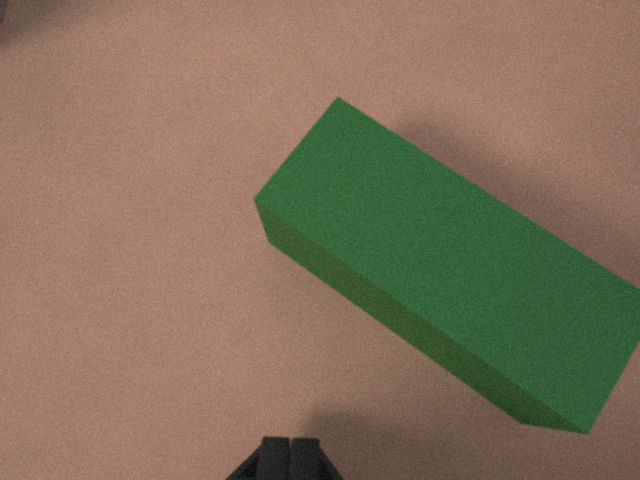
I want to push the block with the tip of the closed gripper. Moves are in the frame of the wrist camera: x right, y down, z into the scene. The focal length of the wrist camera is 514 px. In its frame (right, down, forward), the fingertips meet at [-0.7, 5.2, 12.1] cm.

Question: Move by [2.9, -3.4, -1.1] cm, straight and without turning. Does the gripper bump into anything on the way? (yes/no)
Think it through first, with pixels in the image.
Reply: Path of the gripper's tip: [290, 461] to [421, 323]
Height above the table: 0.9 cm to 2.9 cm
After 3.7 cm, a finger hits the block at [426, 325].
Answer: yes
